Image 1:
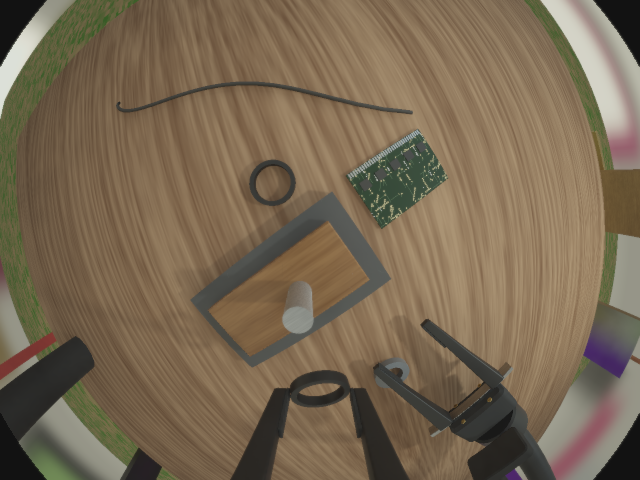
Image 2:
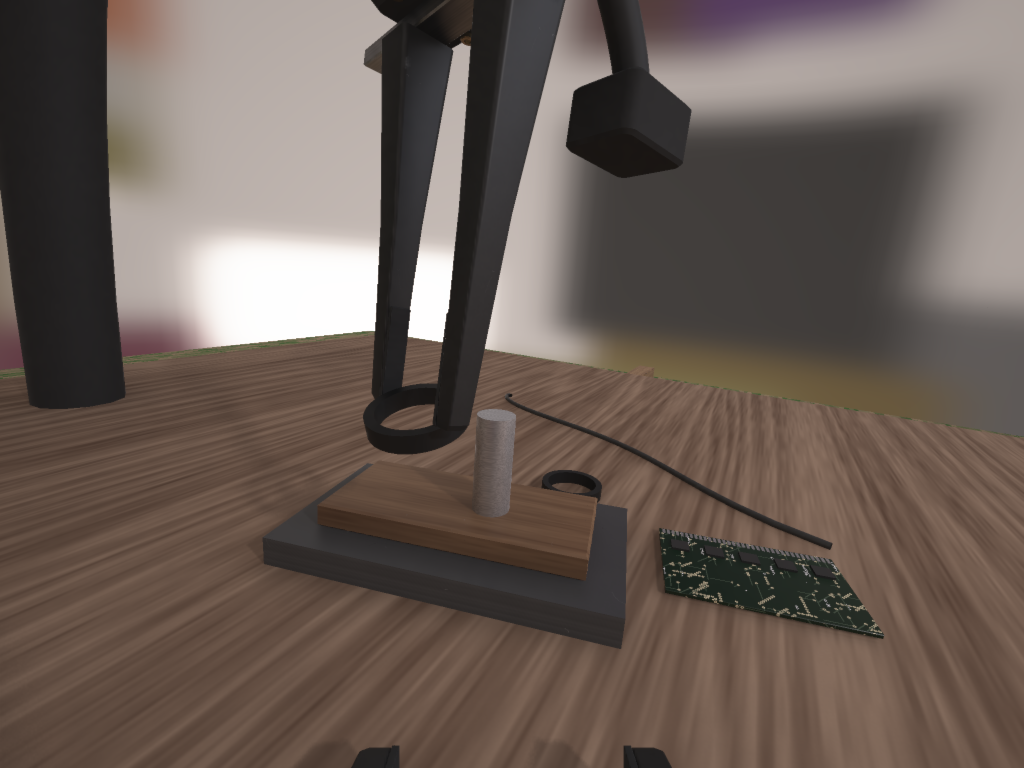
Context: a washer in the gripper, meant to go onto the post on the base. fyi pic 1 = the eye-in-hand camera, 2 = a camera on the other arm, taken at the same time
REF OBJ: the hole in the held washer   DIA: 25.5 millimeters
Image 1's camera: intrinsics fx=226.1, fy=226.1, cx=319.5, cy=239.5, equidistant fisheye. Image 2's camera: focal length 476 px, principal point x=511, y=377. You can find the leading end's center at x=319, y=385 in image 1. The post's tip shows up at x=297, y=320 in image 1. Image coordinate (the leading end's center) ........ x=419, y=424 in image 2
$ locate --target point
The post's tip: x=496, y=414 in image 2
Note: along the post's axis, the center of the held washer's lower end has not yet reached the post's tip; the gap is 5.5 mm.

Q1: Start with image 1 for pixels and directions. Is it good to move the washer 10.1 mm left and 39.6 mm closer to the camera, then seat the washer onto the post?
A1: No. Tilt the washer's tail end 6 degrees left and 15 degrees closer to the camera, pivoting on its leading end. Then make that move, and slide it straight on.

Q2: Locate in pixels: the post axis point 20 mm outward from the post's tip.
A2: x=296, y=343

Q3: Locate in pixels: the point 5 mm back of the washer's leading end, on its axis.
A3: x=320, y=393

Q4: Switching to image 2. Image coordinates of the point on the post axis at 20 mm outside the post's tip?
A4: x=499, y=364

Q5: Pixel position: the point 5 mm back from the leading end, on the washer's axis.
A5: x=416, y=411

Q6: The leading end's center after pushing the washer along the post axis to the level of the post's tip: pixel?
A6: x=418, y=441

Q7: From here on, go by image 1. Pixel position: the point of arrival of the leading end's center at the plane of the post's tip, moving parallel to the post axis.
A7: x=318, y=379

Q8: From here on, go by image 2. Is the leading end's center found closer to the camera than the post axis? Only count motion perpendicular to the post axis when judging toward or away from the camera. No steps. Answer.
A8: yes

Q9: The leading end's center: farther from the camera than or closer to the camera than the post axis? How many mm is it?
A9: closer, 31.1 mm

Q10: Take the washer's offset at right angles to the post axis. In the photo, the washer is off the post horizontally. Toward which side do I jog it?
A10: The right side
